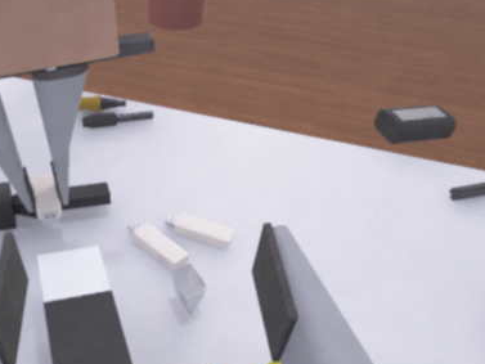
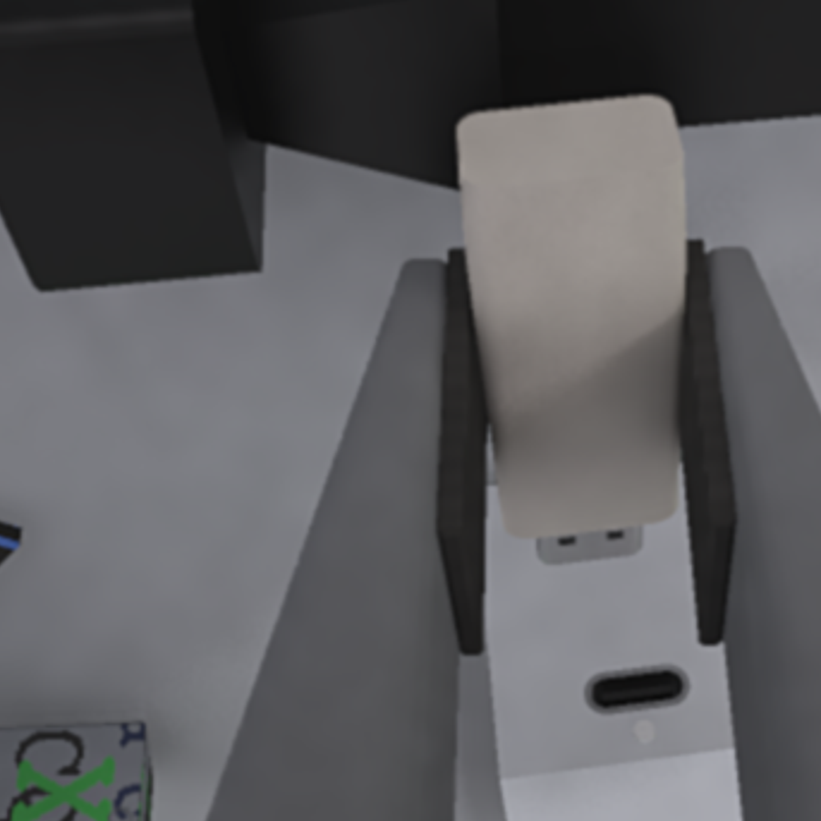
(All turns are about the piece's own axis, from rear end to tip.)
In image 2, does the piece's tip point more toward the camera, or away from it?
away
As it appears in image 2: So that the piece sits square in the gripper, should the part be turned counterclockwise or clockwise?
clockwise
